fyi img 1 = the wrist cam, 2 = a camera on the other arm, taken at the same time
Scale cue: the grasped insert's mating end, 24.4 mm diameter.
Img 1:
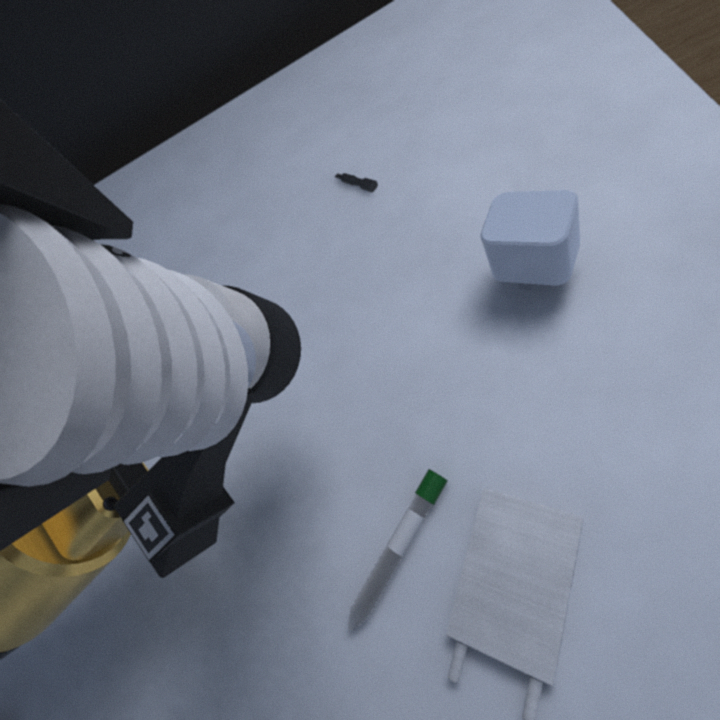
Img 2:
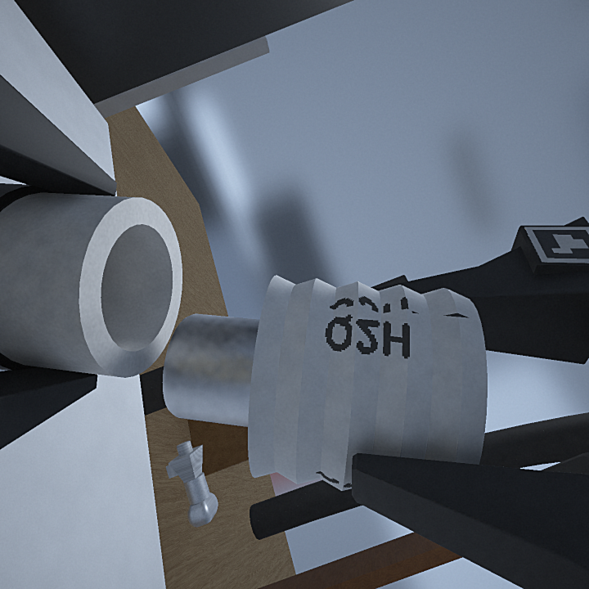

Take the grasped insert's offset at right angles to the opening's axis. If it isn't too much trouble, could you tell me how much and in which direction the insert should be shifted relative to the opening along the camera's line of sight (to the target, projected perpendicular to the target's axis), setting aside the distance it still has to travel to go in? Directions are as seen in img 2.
10 mm toward the camera
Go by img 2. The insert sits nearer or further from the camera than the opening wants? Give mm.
Further, 10 mm.
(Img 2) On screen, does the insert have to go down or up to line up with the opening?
Up
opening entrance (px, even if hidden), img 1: [178, 339]
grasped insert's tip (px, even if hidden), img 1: [216, 362]
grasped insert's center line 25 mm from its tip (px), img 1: [153, 355]
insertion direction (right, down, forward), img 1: [0.24, 0.05, 0.97]
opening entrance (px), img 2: [142, 288]
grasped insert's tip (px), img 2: [186, 364]
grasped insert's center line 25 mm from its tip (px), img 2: [289, 375]
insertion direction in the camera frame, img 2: [-0.99, -0.09, 0.14]
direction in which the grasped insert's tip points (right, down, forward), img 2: [-0.99, -0.08, 0.13]
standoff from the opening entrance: 8 mm
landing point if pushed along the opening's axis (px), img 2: [154, 360]
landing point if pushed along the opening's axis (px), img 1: [231, 363]
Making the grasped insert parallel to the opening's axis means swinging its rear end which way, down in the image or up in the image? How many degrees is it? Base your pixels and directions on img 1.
down, 1°
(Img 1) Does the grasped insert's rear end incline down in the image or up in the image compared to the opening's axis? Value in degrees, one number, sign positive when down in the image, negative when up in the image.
-1
